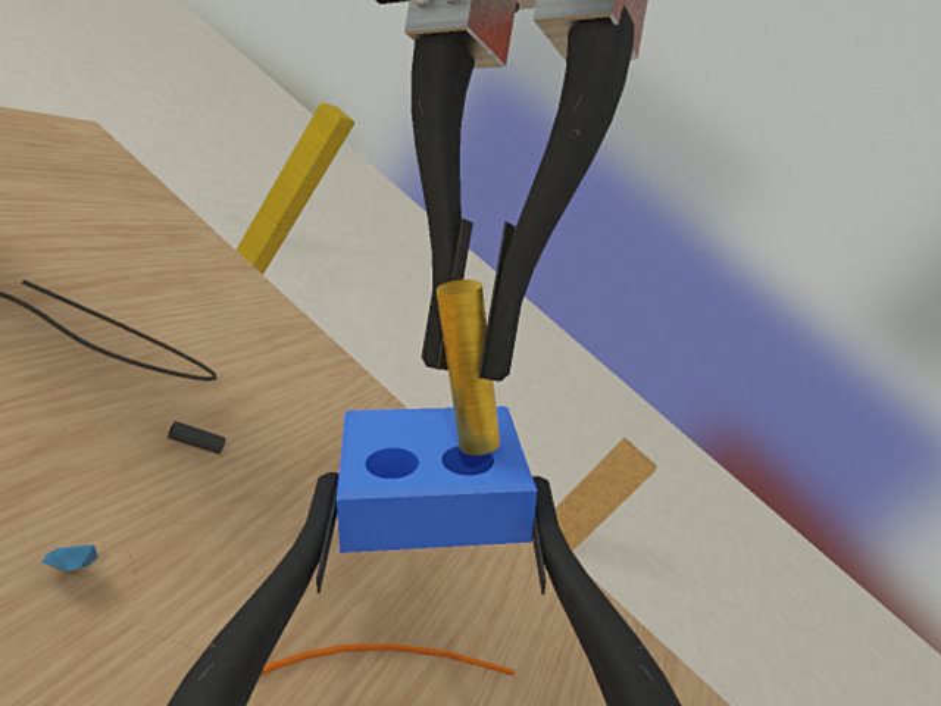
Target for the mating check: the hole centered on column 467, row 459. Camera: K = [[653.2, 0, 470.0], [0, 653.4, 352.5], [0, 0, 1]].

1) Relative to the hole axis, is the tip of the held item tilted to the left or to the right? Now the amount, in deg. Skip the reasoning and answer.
Right, 9°
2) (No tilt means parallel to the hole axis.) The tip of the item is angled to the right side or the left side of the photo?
It is angled to the right side.
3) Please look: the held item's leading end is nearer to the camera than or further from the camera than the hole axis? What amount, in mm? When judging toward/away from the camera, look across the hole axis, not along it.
Further, 6 mm
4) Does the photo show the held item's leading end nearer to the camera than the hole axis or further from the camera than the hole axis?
Further
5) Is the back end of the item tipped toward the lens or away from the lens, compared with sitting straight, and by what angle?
Away from the lens, 2°
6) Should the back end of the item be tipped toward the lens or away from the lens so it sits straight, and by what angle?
Toward the lens, 2°
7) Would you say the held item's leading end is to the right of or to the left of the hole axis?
Right
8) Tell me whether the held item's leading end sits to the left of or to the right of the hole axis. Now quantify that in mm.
Right, 3 mm
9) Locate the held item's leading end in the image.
(479, 444)
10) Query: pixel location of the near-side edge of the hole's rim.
(466, 475)
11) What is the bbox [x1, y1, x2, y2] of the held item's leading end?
[459, 433, 500, 455]
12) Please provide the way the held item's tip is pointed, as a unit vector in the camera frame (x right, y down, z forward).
[0.12, 0.91, 0.39]
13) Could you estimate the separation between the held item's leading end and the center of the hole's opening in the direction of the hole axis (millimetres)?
1 mm
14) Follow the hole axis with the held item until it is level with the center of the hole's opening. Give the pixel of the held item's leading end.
(479, 447)
